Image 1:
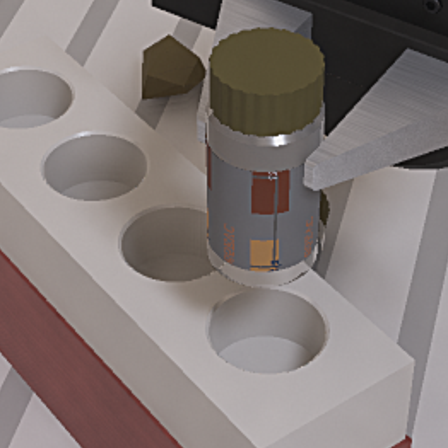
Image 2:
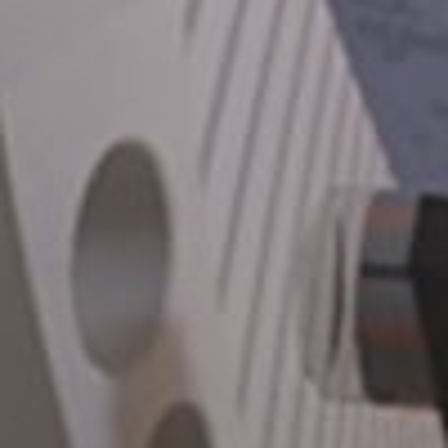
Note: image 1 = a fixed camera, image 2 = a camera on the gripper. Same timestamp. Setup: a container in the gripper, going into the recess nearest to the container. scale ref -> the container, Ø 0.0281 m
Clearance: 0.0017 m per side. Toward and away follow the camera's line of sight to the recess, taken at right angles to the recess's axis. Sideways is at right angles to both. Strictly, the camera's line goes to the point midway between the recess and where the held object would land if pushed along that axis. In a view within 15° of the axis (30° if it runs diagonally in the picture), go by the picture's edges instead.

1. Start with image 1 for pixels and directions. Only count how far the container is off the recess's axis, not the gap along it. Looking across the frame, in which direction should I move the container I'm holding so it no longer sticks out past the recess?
To the right.
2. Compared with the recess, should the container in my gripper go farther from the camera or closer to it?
It should go closer to the camera.
